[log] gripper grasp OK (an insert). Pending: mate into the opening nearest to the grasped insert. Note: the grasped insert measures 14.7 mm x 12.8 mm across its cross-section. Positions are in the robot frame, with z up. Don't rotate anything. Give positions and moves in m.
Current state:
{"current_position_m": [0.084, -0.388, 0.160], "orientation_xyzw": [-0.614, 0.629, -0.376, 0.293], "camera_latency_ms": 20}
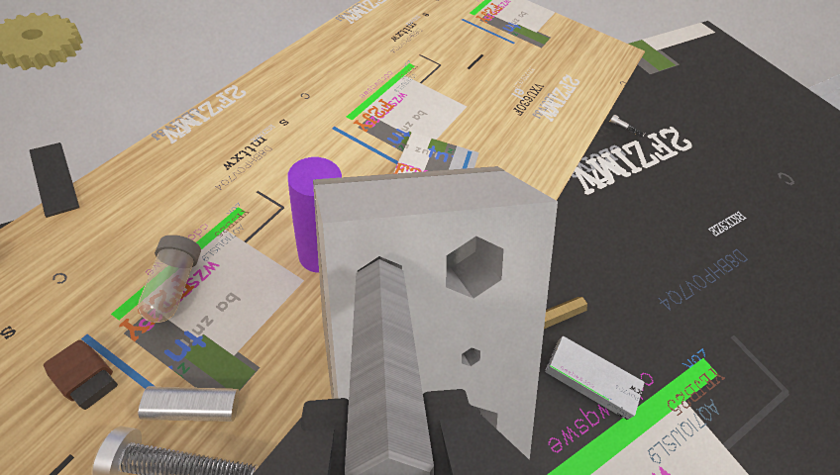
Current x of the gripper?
0.084 m
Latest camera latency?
20 ms
